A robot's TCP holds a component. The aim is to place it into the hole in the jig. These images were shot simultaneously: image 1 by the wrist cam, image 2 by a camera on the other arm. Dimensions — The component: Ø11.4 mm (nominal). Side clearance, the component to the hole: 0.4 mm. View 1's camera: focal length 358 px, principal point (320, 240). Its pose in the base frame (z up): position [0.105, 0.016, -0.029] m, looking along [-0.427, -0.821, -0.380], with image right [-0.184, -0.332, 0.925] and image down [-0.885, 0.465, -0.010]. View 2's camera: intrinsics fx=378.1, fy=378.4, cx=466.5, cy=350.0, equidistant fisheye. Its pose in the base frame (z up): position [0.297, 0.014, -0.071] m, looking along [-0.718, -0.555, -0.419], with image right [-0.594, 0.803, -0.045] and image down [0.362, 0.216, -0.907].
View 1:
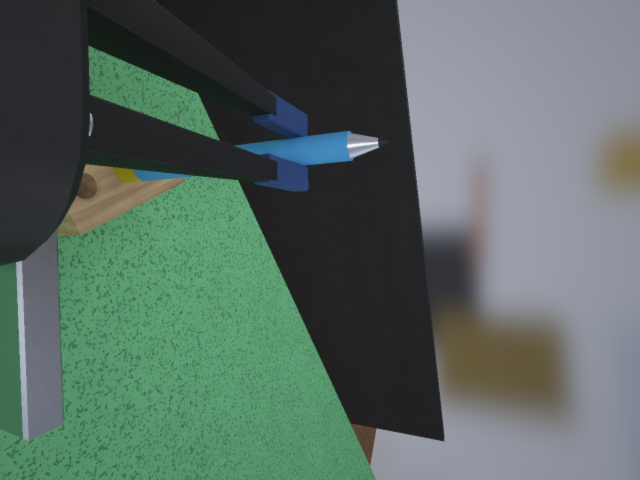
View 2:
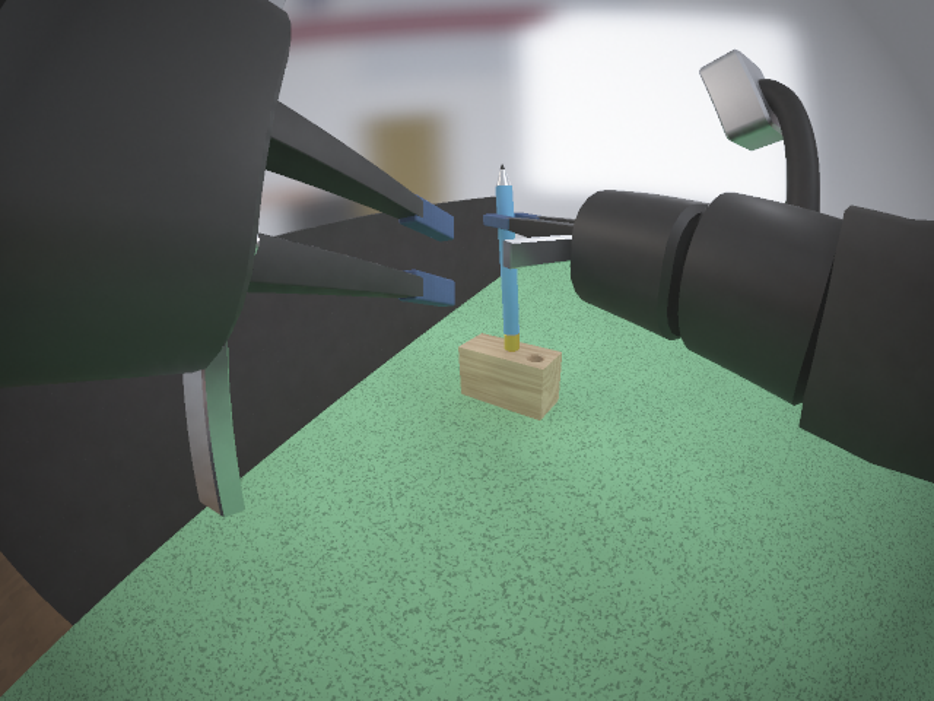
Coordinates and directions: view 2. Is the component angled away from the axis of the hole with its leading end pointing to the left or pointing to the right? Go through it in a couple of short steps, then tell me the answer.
Leading end at (512, 349)
50 mm back along its center line: (509, 283)
If it were straight, that would be at (512, 283)
The difference has a component of 2.7 px to the left
At about 1.44 px/mm, that's 2.7 / 1.44 = 1.9 mm
Its back end leans asin(1.9 / 50) = 2° that way, so its leading end points to the right
Answer: Right

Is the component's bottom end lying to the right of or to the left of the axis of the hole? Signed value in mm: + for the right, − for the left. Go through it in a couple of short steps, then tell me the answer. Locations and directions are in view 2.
Leading end at (512, 349), hole at (535, 357)
Gap along the axis ≈ 2.2 mm
Pushed straight in, it lands at (512, 352)
Its miss has a component of 23.3 px to the left
Scale that way ≈ 1.37 px/mm
Offset = 23.3 / 1.37 = 17.0 mm
Answer: -17.0

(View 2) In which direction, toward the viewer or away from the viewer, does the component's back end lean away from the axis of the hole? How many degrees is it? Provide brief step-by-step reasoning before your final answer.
If it were straight, the component would be seen about 65° from end-on
It's seen about 67° from end-on
Its back end leans 67 - 65 = 2° away from the viewer, so its leading end points toward the viewer
Answer: 2° away

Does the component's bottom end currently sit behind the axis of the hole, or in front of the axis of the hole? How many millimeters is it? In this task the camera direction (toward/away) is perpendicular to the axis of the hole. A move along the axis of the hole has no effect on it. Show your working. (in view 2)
View 2: leading end at (512, 349), hole at (535, 357)
View 1: leading end at (122, 171), hole at (86, 185)
Let g be the gap along the axis, d the offset away from view 2's camera, and s the offset to the right in view 2
s ≈ -17.1 mm
In view 2 it looks 5.6 mm out along the axis: 0.9 g + 0.44 d + 0.02 s = 5.6
In view 1 it looks -5.0 mm across the axis (down is positive): 0.74 d + 0.68 s = -5.0
Solving: g = 2.2 mm, d = 9.0 mm
Answer: 9.0 mm behind
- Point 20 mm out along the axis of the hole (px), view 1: (117, 182)
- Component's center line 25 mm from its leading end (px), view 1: (162, 167)
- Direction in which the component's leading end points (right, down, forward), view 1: [-0.94, 0.02, 0.33]
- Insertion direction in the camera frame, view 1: [-0.93, 0.01, 0.38]
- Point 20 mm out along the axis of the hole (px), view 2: (536, 331)
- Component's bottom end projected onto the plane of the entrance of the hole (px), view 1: (119, 172)
